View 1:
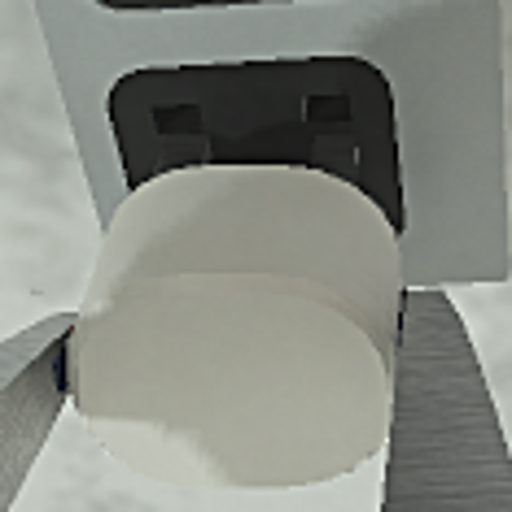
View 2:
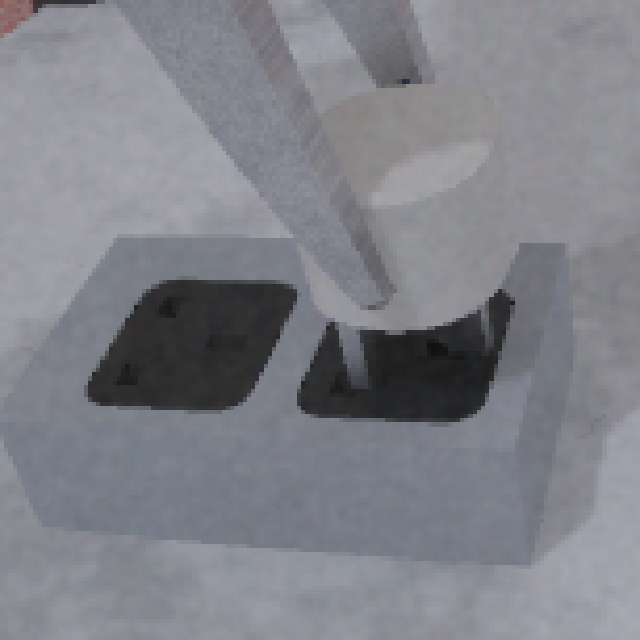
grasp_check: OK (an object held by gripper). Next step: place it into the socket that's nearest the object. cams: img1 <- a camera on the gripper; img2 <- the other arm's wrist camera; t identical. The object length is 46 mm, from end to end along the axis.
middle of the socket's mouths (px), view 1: [262, 167]
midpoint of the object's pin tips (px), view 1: [267, 197]
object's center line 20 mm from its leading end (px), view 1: [255, 273]
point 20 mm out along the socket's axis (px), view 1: [249, 246]
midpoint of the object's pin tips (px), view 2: [433, 347]
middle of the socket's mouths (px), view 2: [407, 348]
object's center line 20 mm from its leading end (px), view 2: [415, 260]
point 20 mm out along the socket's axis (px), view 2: [392, 262]
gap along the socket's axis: 0.5 mm
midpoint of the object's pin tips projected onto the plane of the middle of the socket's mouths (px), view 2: [434, 349]
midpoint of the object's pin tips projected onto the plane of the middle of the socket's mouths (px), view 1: [268, 195]
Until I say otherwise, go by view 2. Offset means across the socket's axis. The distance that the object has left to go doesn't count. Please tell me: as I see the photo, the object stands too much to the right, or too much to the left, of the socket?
Too much to the right
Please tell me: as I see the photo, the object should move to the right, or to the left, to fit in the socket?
To the left
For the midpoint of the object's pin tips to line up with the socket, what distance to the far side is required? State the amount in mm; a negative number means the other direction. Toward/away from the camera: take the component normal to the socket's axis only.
1.6
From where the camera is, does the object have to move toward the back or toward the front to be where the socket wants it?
back
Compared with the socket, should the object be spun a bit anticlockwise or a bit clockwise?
anticlockwise
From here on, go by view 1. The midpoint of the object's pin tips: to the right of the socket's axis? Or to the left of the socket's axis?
right
